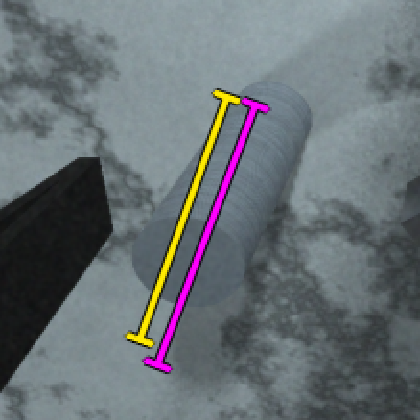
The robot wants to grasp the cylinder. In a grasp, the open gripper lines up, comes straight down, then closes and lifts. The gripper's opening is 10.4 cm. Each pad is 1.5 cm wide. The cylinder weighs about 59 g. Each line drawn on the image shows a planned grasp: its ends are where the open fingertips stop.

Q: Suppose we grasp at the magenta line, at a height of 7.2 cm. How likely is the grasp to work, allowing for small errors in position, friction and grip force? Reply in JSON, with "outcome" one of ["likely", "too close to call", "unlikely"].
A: {"outcome": "likely"}
